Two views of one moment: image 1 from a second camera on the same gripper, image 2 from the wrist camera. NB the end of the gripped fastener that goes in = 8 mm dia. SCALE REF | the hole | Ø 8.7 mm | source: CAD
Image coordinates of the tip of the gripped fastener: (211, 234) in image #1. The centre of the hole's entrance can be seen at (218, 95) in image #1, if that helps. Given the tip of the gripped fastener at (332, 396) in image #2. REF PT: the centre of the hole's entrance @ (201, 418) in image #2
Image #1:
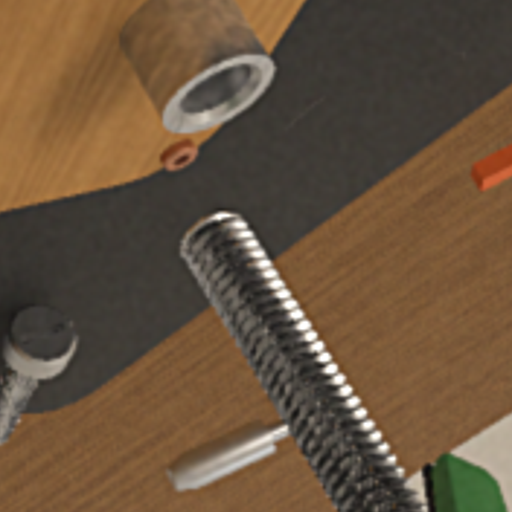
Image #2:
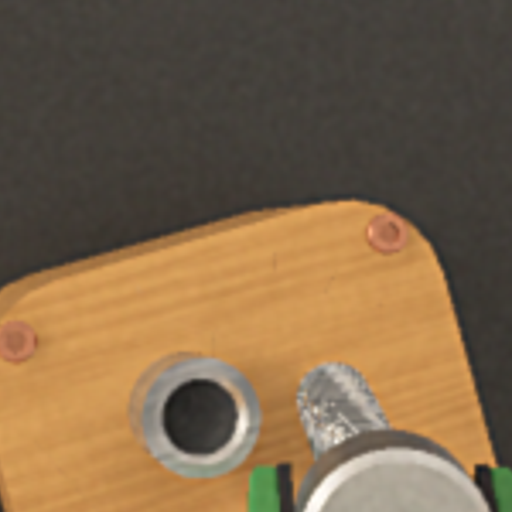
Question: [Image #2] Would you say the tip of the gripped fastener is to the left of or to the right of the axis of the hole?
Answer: Right
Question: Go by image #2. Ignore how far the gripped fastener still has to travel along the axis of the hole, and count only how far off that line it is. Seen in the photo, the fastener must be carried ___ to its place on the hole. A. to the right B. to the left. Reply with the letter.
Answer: B
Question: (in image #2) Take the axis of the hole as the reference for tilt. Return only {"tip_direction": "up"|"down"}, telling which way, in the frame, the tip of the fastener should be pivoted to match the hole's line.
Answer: {"tip_direction": "down"}
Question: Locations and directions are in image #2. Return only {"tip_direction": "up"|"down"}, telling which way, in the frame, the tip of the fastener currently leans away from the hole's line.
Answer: {"tip_direction": "up"}
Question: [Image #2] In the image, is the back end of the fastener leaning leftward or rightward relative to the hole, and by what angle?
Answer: Leftward, 8.9°
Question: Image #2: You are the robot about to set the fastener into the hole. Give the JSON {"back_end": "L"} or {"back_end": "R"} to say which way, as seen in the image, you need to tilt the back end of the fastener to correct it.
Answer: {"back_end": "R"}
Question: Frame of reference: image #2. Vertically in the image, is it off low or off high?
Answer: High
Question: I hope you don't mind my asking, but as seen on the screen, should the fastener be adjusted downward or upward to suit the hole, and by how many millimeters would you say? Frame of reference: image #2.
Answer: Downward, 3.0 mm
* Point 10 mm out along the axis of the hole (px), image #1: (262, 169)
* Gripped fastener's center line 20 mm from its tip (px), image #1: (296, 371)
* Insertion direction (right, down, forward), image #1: [-0.45, -0.83, 0.32]
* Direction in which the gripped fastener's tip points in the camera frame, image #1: [-0.44, -0.74, 0.51]
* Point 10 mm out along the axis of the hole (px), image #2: (218, 427)
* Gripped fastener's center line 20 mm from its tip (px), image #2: (353, 444)
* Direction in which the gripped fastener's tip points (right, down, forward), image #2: [0.01, -0.12, 0.99]
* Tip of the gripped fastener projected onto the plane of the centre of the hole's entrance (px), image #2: (310, 389)
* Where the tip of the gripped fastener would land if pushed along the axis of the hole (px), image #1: (171, 164)
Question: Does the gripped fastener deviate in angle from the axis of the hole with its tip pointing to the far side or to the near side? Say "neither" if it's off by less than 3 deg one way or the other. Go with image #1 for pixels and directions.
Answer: Far side
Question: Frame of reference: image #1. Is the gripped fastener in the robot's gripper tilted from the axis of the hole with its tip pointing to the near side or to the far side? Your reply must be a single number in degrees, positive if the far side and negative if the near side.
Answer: 11.9
